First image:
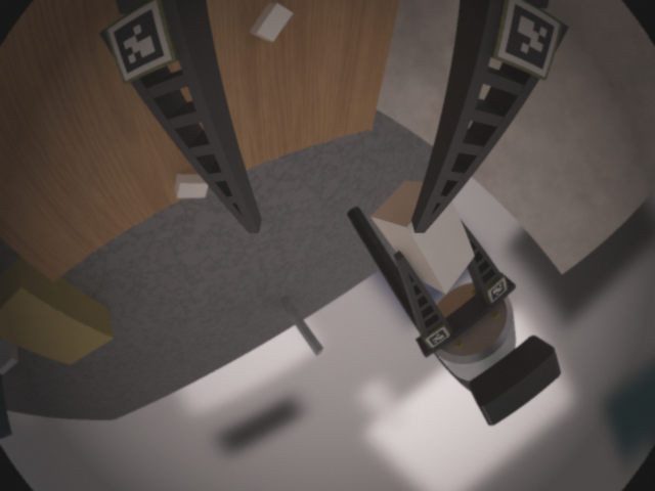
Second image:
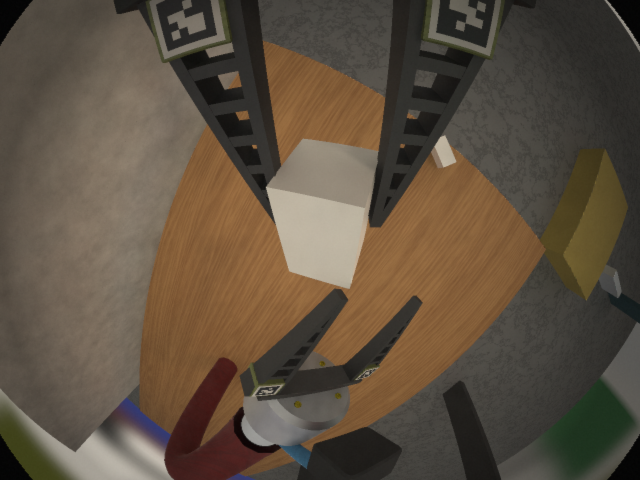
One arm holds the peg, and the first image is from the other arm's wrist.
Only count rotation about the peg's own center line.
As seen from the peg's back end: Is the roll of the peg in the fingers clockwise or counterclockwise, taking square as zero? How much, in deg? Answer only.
17 degrees clockwise
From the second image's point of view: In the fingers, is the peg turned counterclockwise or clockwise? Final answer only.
Clockwise
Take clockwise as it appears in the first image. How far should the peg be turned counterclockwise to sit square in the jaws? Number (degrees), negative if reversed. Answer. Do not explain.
-17
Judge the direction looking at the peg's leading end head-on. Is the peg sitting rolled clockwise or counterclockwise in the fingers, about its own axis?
Counterclockwise
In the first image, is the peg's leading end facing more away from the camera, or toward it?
Toward
